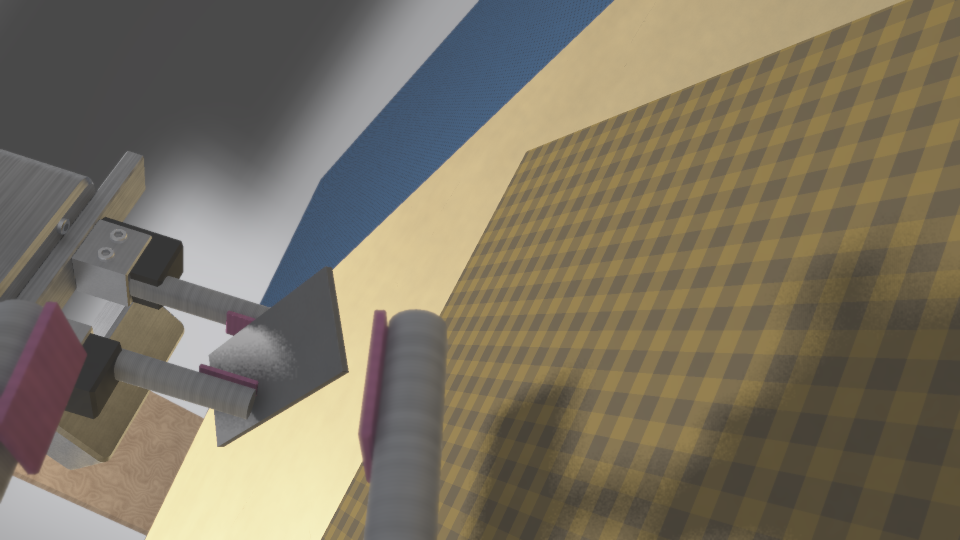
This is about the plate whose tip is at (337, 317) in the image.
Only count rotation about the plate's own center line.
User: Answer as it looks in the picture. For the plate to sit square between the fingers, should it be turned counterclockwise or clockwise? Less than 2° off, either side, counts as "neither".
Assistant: clockwise
